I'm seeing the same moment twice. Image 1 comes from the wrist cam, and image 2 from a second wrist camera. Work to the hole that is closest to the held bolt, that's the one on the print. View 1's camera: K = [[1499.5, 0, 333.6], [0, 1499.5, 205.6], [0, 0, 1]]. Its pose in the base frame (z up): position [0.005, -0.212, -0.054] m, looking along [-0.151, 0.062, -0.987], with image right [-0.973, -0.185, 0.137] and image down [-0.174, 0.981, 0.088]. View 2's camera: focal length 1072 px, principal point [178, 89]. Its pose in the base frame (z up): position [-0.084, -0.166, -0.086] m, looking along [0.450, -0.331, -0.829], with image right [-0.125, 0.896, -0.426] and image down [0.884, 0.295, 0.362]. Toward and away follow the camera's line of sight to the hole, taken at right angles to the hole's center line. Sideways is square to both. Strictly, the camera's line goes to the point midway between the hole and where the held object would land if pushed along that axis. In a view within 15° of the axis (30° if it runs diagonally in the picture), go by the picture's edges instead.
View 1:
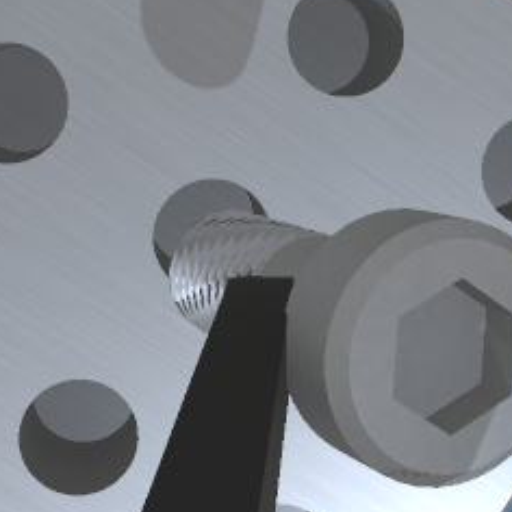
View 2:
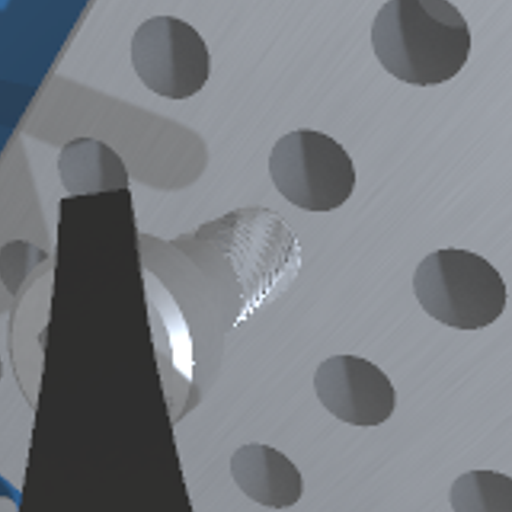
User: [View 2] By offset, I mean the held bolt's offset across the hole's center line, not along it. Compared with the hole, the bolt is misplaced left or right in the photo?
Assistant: Right
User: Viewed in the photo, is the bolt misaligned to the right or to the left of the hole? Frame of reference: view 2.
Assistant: Right
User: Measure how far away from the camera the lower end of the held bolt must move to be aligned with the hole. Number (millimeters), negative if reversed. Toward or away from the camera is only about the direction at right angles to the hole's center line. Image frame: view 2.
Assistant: 0.4
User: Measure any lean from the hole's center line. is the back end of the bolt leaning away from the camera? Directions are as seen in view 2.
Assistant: no
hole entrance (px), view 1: [212, 237]
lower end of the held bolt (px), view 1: [226, 272]
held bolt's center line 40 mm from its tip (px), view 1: [435, 349]
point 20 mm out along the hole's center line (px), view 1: [224, 260]
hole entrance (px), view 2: [311, 171]
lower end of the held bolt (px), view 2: [256, 251]
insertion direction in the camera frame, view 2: [0.43, -0.36, 0.83]
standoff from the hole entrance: 23.2 mm
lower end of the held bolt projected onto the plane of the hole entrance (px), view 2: [316, 172]
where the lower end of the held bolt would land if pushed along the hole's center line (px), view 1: [212, 244]
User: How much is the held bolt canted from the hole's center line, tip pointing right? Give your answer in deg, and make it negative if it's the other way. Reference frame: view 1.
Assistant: -17
